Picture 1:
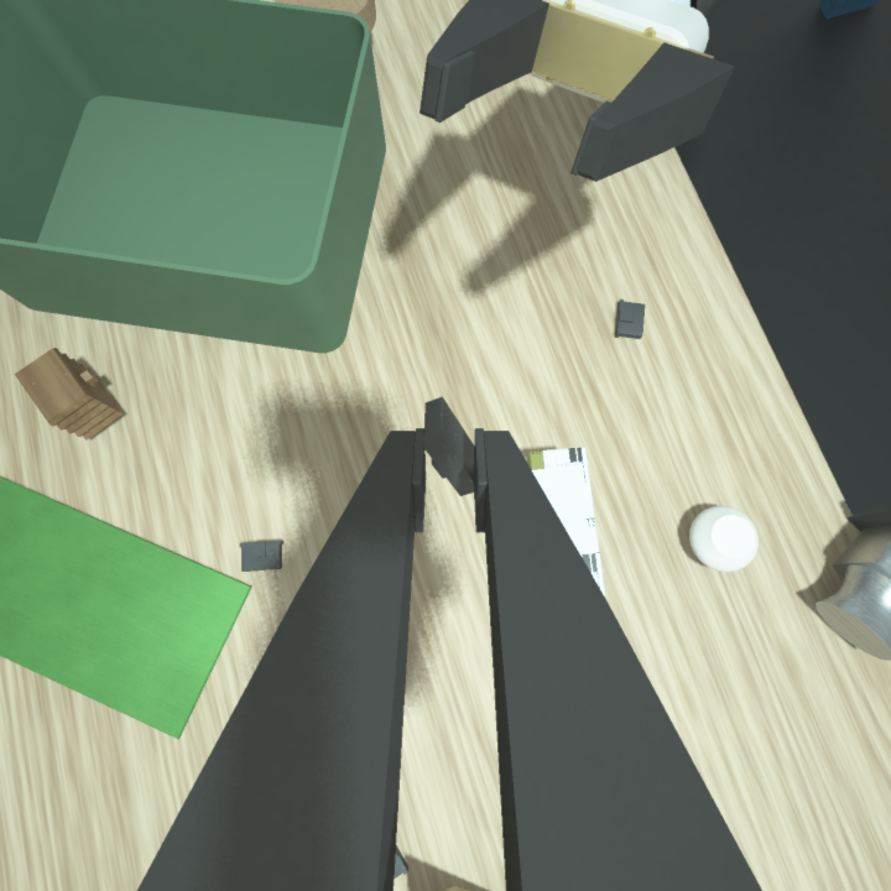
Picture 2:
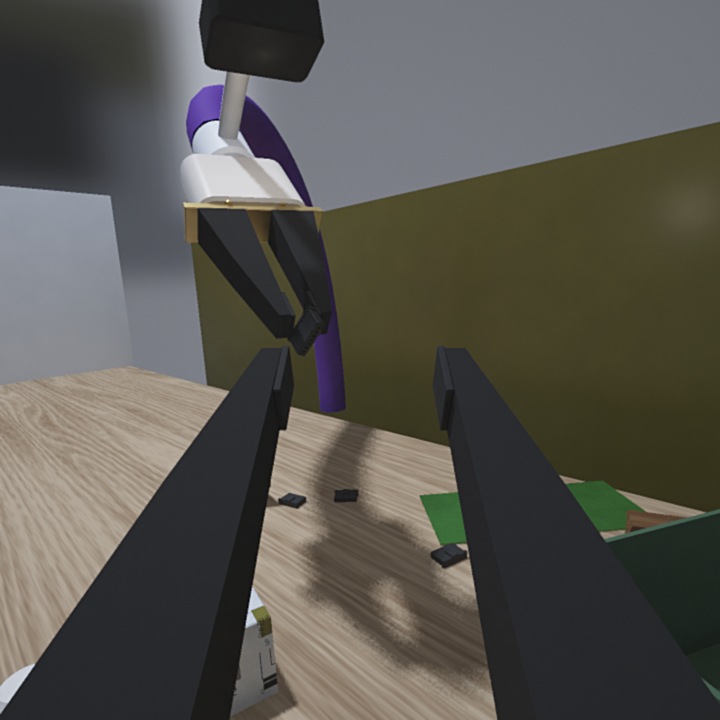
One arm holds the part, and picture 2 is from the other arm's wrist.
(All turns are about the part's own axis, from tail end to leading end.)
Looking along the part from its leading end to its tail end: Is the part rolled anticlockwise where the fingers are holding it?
No

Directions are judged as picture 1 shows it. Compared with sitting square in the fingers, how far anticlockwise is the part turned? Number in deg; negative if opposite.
26

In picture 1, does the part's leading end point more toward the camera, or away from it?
Away

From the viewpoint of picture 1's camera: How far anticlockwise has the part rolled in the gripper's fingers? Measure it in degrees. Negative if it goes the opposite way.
26
